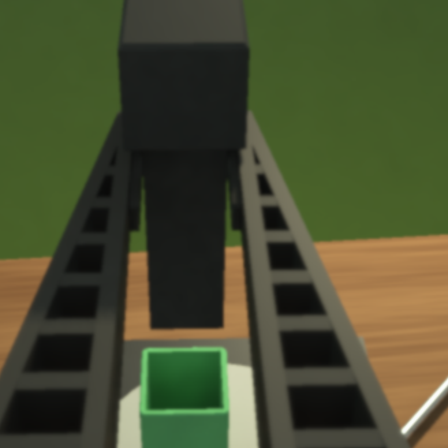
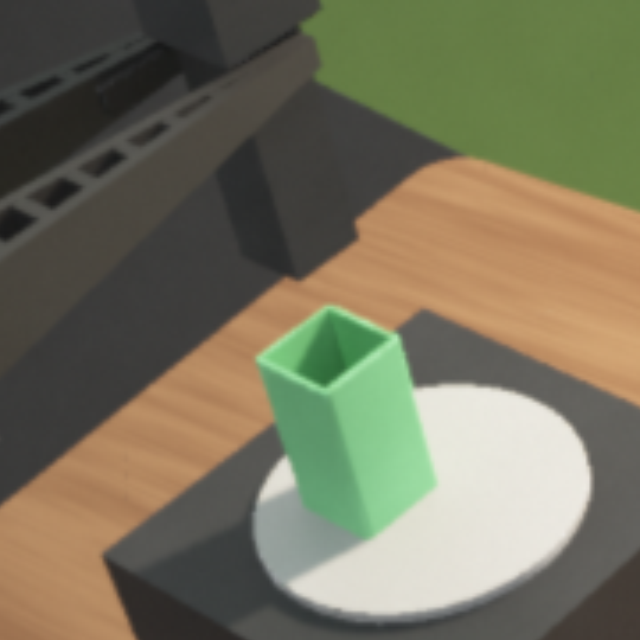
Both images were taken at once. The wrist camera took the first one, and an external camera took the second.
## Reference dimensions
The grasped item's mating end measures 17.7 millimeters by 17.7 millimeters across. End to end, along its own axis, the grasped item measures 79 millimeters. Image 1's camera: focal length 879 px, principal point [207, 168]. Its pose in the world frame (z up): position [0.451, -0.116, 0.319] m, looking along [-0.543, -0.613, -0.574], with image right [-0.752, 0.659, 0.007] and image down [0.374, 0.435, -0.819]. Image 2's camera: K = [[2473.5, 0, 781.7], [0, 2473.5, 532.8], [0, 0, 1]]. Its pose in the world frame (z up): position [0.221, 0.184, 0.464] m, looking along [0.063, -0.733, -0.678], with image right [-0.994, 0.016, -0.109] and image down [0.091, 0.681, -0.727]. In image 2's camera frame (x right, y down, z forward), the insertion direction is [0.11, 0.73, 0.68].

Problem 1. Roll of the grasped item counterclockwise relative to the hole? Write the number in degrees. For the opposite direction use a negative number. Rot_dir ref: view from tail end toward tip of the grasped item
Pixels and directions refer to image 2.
0
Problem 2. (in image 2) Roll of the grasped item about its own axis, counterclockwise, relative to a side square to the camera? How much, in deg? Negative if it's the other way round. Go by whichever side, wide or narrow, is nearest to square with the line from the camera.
33
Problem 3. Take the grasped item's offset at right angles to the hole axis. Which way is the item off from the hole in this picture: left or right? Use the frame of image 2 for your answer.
right
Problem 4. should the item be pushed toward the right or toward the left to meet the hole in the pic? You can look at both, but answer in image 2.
toward the left
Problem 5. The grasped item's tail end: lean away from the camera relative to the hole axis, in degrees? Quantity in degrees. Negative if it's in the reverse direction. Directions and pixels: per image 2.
0
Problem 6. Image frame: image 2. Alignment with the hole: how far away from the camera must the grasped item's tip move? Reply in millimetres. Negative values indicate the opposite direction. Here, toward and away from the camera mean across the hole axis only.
0.4
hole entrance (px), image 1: [184, 379]
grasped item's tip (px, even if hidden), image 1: [186, 306]
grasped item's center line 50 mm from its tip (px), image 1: [184, 138]
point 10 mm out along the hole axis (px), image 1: [184, 353]
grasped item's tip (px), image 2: [302, 251]
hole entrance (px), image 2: [326, 348]
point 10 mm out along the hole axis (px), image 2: [315, 311]
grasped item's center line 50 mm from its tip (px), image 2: [240, 46]
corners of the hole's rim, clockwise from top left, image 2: [261, 358], [328, 308], [391, 337], [324, 389]
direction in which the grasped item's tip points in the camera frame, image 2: [0.11, 0.73, 0.68]
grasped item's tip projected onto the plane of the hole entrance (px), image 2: [331, 347]
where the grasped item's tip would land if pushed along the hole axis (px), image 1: [187, 377]
